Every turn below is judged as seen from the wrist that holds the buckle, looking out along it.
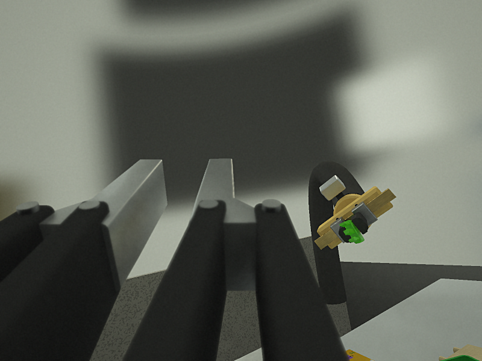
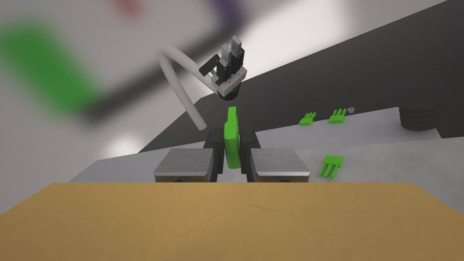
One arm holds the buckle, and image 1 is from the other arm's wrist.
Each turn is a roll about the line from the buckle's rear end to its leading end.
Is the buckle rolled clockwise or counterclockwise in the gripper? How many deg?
7 degrees counterclockwise

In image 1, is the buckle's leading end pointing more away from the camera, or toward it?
Toward
